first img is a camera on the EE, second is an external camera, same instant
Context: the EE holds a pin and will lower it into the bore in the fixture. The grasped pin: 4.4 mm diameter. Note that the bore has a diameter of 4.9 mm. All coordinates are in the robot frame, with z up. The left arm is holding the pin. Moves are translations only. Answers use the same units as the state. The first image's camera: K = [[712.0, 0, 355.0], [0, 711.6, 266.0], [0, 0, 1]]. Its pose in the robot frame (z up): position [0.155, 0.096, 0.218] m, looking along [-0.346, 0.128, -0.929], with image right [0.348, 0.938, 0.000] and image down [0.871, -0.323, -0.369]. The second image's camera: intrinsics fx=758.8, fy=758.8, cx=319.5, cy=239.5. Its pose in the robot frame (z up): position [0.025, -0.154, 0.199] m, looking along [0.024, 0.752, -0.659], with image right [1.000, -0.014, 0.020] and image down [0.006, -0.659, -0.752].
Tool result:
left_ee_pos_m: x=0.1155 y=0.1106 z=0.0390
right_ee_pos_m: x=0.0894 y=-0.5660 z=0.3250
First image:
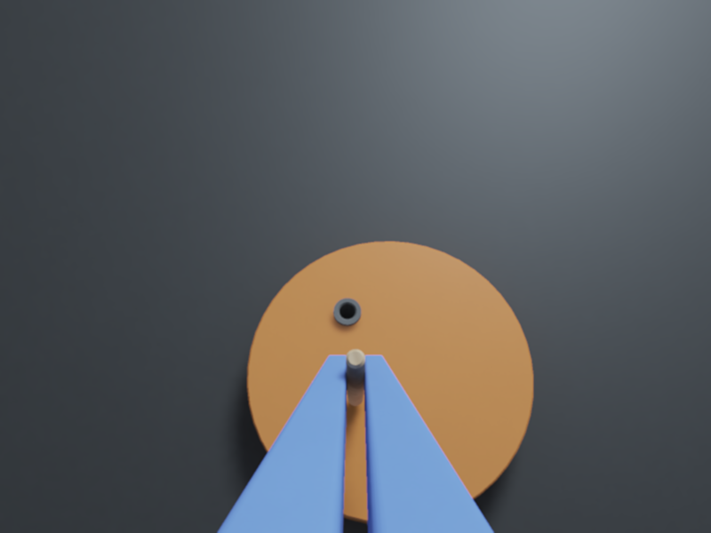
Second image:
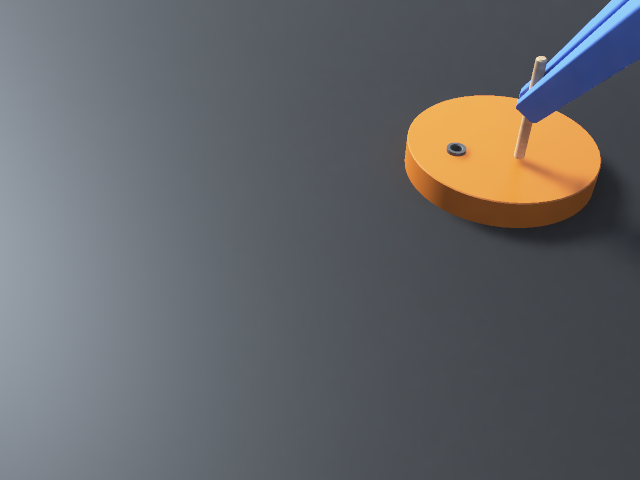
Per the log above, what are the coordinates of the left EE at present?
x=0.1155 y=0.1106 z=0.0390

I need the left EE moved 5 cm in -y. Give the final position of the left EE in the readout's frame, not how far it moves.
x=0.1155 y=0.0606 z=0.0390

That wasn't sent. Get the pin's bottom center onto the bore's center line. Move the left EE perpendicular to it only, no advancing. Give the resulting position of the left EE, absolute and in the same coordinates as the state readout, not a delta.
x=0.0901 y=0.1175 z=0.0390
